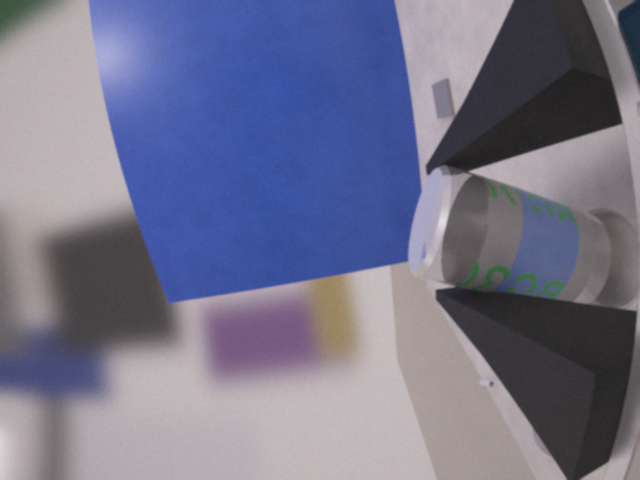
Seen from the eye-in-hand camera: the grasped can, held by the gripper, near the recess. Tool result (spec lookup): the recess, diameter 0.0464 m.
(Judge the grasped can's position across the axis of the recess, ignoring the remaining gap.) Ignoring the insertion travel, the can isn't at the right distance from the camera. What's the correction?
Bring it closer to the camera.

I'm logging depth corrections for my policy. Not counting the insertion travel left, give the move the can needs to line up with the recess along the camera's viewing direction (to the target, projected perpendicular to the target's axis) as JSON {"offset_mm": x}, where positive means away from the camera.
{"offset_mm": -2.5}

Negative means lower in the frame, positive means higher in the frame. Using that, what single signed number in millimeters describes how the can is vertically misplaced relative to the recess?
+2.9 mm

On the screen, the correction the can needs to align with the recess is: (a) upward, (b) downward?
(b) downward

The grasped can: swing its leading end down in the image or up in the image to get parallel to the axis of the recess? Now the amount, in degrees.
Up, 25.1°

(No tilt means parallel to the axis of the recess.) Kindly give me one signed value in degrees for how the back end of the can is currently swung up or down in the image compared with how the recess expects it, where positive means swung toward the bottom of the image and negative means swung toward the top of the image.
-25.1°

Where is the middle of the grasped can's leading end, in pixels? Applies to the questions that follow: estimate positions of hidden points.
(580, 264)

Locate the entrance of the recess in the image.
(605, 261)

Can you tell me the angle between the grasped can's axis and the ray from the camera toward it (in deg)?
49.4°

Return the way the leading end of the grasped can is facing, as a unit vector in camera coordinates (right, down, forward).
[0.97, 0.23, -0.04]

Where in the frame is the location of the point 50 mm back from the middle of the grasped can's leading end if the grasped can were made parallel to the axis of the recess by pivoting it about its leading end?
(496, 292)

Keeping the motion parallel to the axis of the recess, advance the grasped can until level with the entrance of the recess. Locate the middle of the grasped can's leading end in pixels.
(600, 256)
